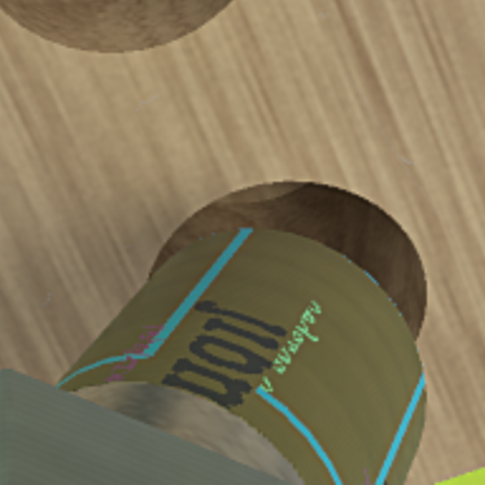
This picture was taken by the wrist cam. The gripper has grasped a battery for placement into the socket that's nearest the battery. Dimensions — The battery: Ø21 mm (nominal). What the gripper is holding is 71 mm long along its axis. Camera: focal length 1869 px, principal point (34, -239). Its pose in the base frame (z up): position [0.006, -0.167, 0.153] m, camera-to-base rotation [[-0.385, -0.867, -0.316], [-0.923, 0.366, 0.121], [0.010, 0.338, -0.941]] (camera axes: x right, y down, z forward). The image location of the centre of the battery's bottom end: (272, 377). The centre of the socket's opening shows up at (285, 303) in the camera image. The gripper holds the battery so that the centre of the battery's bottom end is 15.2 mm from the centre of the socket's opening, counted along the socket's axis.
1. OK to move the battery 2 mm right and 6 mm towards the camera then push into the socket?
No. That move goes the wrong way. Swing the battery's back end 18 degrees right and 19 degrees away from the camera, pivoting on its tip. Move the battery 2 mm right and 6 mm away from the camera. Then guide it straight in.
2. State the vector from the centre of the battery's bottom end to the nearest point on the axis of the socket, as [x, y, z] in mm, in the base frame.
[-5.9, -1.0, 0.0]
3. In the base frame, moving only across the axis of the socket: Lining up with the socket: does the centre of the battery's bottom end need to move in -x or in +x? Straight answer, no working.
-x
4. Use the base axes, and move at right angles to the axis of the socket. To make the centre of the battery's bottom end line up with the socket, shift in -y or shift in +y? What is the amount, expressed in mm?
1 mm -y
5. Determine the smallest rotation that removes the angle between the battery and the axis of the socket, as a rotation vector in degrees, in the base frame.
[15, -21, 0]
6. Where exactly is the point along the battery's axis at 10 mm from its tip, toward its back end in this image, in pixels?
(234, 438)
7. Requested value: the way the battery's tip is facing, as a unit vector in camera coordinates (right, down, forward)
[0.36, -0.08, 0.93]
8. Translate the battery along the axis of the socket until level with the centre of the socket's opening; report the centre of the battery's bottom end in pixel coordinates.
(246, 247)
